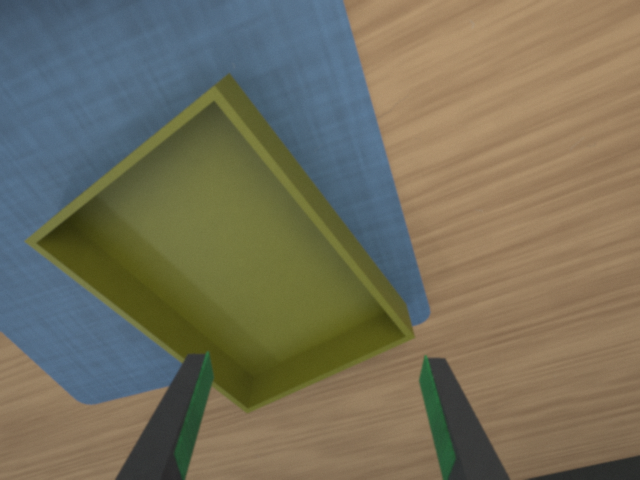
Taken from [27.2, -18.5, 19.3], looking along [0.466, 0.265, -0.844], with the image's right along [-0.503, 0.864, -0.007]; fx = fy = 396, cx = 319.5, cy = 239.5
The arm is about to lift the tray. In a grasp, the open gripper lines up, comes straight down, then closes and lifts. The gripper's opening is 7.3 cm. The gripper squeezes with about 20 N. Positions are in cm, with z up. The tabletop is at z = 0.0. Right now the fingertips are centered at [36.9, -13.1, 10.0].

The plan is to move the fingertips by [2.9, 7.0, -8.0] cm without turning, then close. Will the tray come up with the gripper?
Yes

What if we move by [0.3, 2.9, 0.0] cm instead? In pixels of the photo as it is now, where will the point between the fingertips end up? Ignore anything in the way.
[380, 398]

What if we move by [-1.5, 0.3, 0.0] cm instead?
[347, 343]

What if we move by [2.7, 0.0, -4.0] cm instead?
[289, 329]

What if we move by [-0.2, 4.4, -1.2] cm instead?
[413, 377]

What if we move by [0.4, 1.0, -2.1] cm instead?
[335, 338]

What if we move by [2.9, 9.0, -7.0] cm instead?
[425, 351]

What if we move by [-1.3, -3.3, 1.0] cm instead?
[241, 327]

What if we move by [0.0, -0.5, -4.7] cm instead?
[309, 276]
